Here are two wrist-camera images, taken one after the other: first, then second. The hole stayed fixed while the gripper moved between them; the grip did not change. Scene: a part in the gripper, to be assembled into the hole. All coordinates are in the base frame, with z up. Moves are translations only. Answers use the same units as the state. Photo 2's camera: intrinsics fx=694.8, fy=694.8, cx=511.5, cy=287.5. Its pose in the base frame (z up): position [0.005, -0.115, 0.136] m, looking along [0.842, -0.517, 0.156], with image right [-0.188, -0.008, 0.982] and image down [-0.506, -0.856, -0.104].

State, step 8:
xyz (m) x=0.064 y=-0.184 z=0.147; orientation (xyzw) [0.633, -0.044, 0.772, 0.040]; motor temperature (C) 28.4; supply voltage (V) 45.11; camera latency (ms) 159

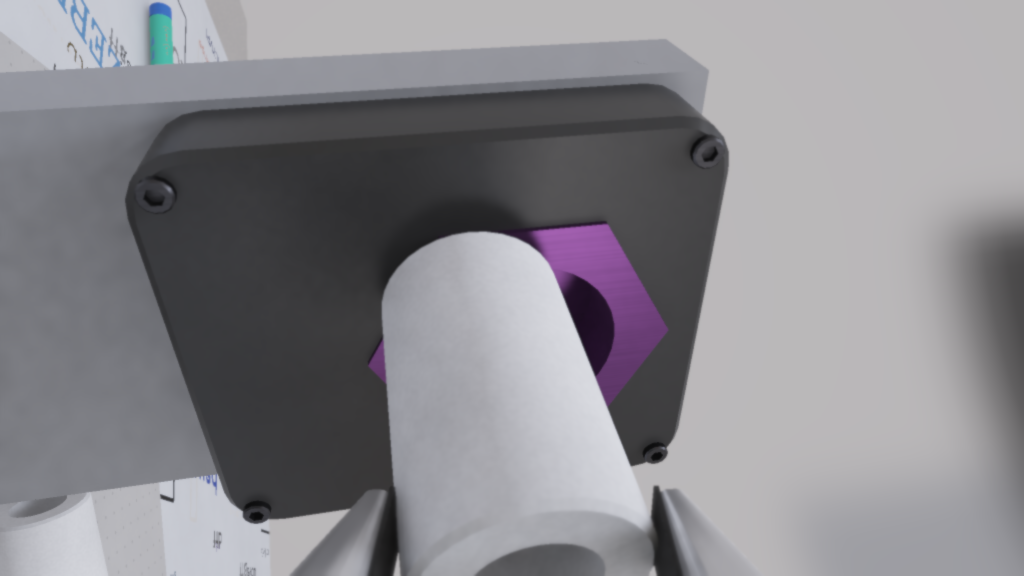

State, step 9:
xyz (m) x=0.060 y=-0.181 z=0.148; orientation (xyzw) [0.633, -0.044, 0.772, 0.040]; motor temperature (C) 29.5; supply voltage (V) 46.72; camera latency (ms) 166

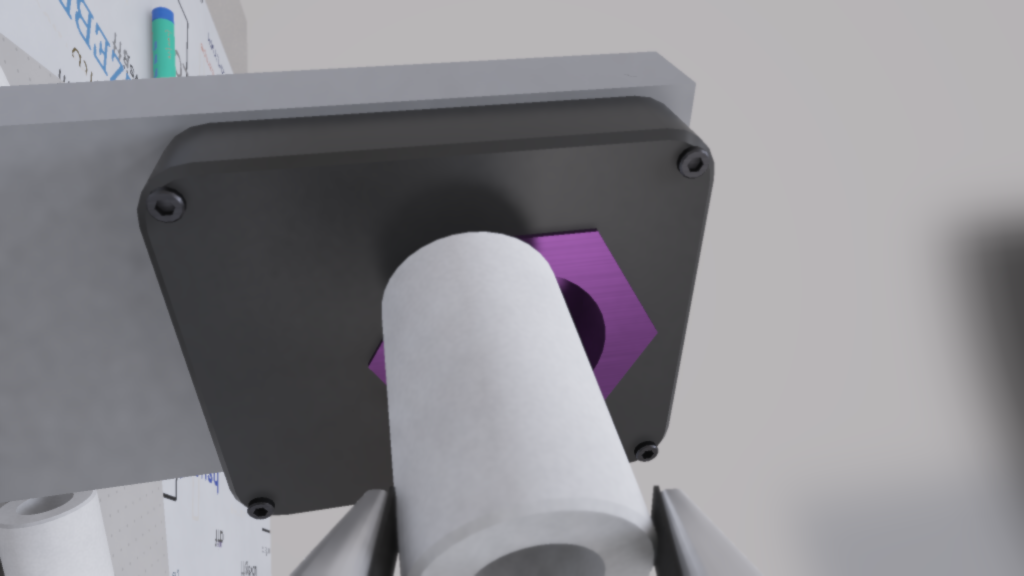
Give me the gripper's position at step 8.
x=0.064 y=-0.184 z=0.147
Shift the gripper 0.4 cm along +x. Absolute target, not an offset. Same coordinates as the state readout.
x=0.064 y=-0.181 z=0.148
